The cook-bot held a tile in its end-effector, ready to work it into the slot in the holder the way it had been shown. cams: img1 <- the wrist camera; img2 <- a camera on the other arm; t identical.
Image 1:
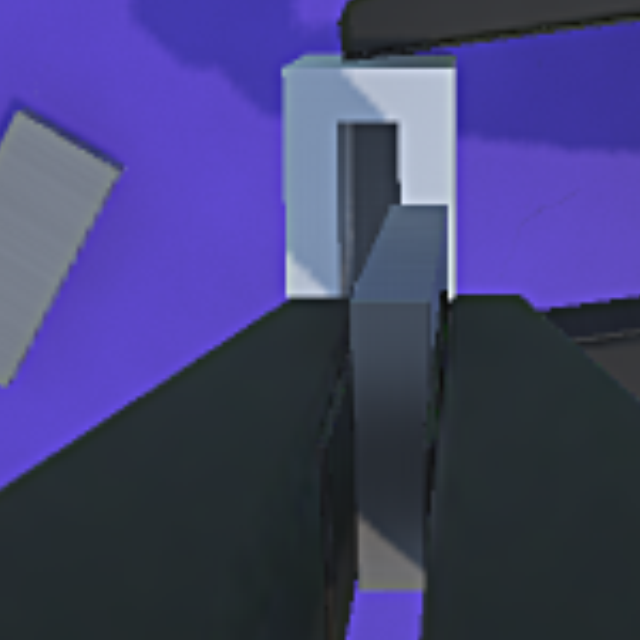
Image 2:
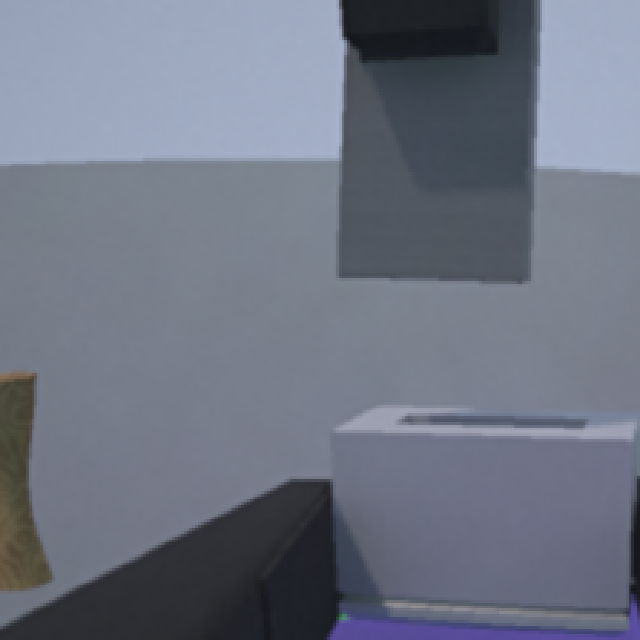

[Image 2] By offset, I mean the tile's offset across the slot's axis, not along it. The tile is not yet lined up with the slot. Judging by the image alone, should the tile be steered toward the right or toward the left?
Toward the right
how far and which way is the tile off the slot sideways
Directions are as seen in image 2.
7.4 mm left
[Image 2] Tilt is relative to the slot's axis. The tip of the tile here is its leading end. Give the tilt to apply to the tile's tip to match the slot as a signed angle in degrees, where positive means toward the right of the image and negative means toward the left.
+2°
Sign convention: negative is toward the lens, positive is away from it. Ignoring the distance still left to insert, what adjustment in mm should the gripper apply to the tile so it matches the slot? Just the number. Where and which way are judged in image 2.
5.6
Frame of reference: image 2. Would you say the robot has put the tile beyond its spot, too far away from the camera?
No
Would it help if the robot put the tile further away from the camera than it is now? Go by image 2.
Yes
